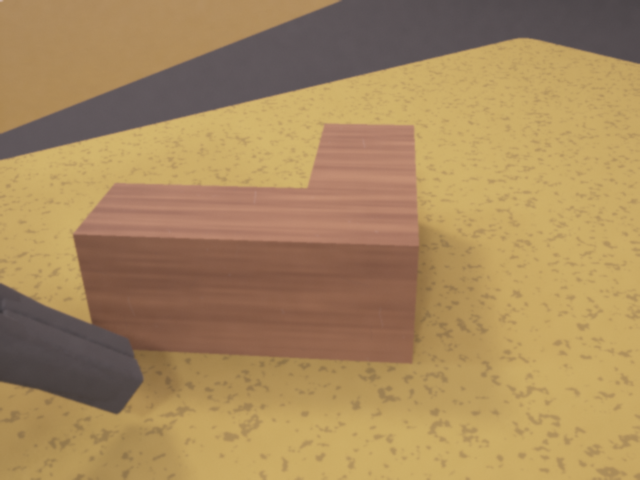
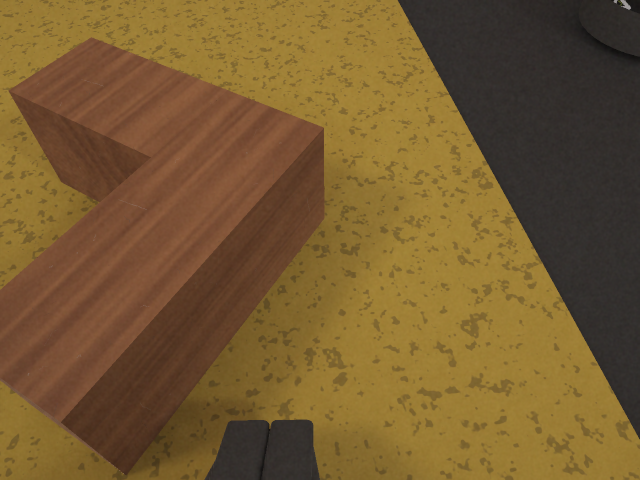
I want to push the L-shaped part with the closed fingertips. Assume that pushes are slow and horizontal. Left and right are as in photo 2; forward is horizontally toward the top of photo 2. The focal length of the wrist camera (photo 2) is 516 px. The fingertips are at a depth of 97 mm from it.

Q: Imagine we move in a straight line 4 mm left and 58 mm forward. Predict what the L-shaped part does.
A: It slides, and turns counterclockwise by about 15° (seen from above).

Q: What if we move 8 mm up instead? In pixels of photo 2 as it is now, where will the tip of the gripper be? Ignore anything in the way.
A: (267, 430)

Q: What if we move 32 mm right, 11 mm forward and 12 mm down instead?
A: (426, 408)
